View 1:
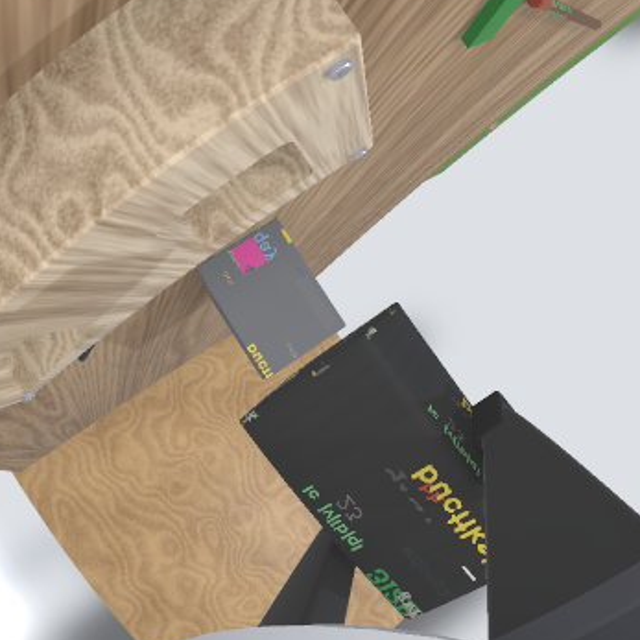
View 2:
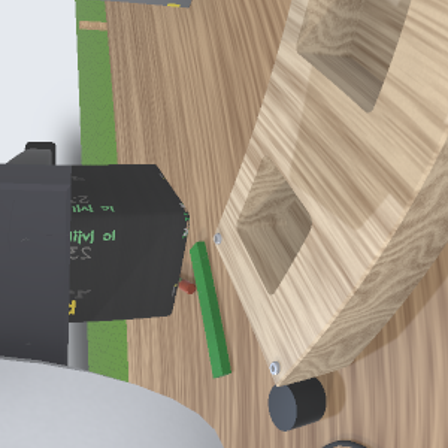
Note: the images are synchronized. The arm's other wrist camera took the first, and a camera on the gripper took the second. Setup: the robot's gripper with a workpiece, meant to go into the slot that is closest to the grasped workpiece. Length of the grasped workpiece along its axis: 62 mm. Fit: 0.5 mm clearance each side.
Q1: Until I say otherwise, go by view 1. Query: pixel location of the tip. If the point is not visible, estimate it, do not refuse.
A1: (322, 357)
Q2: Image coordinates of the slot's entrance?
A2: (240, 201)
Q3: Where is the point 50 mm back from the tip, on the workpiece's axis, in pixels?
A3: (445, 517)
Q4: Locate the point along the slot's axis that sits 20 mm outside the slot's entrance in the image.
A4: (282, 269)
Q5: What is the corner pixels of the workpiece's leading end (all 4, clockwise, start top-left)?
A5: (235, 422), (292, 373), (397, 300), (363, 333)
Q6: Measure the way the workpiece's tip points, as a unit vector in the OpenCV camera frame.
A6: [-0.57, -0.82, -0.09]
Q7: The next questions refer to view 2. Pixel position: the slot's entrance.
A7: (269, 225)
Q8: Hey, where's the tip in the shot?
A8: (163, 237)
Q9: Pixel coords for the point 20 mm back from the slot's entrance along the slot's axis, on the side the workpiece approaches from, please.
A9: (220, 229)
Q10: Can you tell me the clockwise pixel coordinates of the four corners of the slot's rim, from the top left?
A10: (265, 151), (314, 221), (270, 299), (234, 227)
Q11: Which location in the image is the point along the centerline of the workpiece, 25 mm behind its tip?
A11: (84, 240)
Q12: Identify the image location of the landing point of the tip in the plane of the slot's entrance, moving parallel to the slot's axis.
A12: (278, 229)
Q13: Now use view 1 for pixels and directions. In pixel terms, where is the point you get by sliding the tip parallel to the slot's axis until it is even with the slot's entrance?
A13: (225, 204)
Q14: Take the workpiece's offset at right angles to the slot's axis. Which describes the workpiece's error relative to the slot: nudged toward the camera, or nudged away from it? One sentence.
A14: It's nudged toward the camera.
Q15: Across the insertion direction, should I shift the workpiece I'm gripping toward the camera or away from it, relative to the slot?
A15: I should shift it away from the camera.
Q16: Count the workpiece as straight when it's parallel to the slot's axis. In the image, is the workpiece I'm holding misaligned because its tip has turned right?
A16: No
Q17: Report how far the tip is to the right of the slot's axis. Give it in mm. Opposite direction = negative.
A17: -3.6
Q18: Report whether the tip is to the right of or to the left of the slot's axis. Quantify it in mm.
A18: Left, 3.6 mm
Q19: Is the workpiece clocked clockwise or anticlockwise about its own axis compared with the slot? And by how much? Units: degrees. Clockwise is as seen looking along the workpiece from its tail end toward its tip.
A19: Anticlockwise, 14°
